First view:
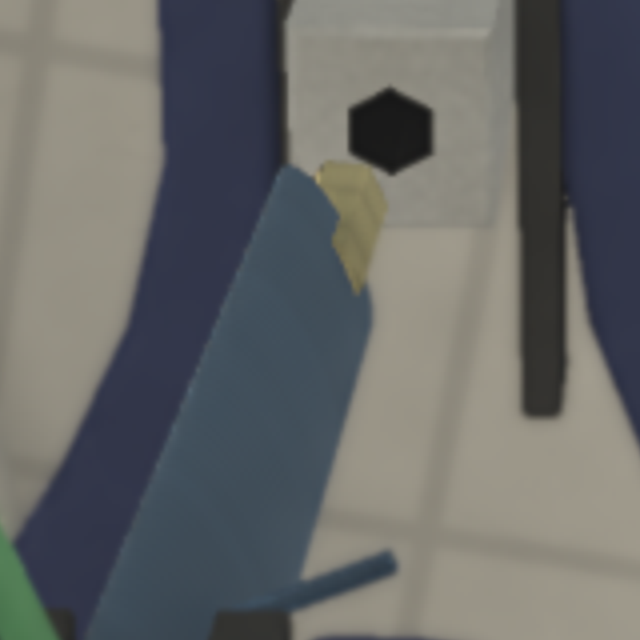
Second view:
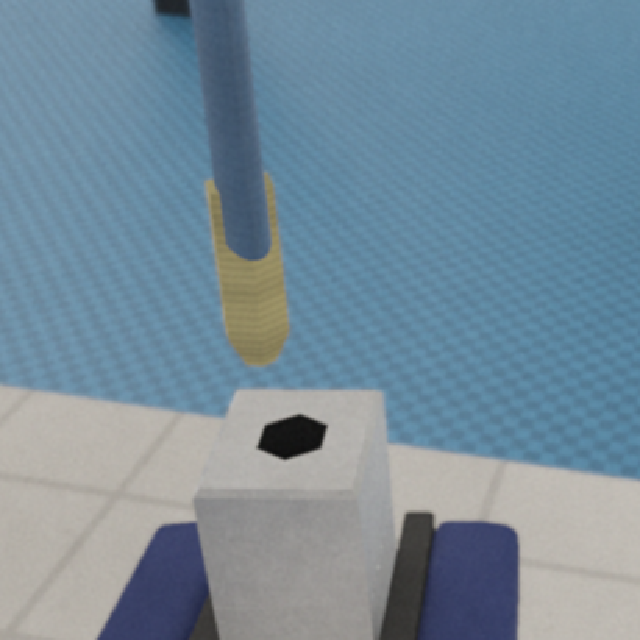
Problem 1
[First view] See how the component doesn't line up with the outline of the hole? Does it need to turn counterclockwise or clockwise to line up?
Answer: clockwise
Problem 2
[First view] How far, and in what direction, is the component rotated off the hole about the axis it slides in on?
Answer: 23 degrees counterclockwise
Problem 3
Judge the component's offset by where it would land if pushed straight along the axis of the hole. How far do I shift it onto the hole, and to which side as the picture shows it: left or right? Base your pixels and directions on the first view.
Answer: 1 mm to the right
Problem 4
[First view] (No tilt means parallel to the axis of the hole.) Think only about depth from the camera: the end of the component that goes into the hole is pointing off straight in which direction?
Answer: Away from the camera
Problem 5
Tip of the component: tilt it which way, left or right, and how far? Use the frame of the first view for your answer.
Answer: 2° to the left
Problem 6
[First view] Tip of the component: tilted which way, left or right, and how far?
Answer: 2° to the right
